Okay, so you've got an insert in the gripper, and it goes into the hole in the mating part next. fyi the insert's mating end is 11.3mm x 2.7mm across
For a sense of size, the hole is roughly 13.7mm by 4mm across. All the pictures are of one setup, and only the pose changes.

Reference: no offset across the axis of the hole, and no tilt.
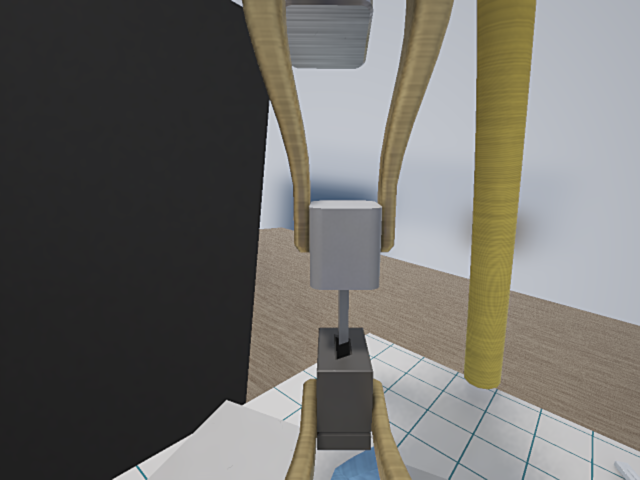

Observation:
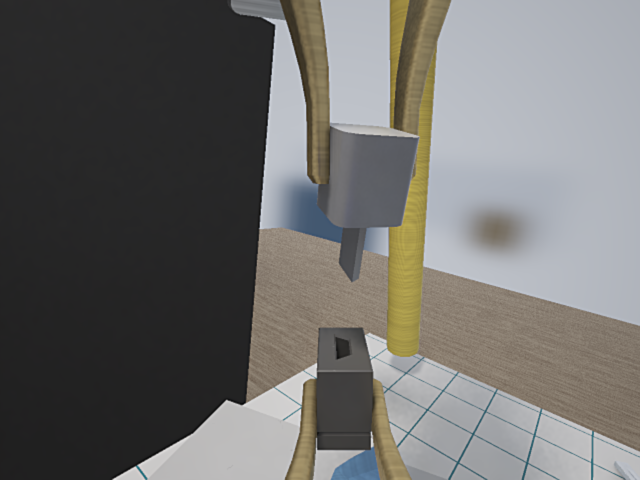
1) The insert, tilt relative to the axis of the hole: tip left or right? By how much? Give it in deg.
Left, 6°

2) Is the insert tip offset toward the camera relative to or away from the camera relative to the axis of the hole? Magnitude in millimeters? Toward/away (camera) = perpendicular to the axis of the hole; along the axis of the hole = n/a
Away, 0.2 mm

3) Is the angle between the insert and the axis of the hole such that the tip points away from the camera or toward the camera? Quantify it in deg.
Away, 12°

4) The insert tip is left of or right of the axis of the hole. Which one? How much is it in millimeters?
Right, 1.6 mm

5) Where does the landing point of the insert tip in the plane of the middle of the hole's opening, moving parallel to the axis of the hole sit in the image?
(348, 346)

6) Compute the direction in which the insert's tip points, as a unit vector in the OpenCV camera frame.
[-0.09, 0.90, 0.42]

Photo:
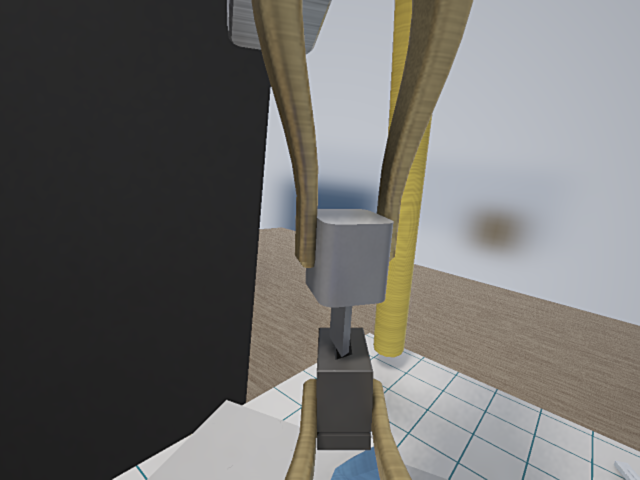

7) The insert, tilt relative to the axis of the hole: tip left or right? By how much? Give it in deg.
Left, 3°

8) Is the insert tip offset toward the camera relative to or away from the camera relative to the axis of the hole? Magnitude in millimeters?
Toward, 1.7 mm

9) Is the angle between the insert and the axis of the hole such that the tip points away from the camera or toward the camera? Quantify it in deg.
Away, 3°

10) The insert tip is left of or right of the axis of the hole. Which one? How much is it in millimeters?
Left, 1.0 mm

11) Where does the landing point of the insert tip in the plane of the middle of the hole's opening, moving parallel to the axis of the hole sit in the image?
(339, 348)

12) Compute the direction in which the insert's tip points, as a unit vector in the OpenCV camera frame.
[-0.05, 0.96, 0.27]

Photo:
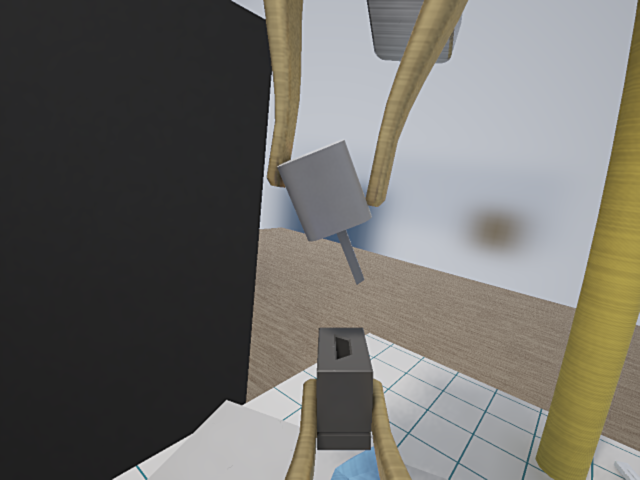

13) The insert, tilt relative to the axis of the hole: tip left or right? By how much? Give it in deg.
Right, 21°

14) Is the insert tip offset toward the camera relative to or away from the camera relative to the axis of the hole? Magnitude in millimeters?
Away, 6.4 mm

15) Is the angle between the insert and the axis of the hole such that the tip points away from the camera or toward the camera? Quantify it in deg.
Away, 6°

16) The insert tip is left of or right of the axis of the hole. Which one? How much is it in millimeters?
Right, 4.5 mm

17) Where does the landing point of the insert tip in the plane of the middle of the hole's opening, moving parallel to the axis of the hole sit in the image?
(357, 336)

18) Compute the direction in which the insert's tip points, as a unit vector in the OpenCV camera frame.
[0.36, 0.89, 0.28]
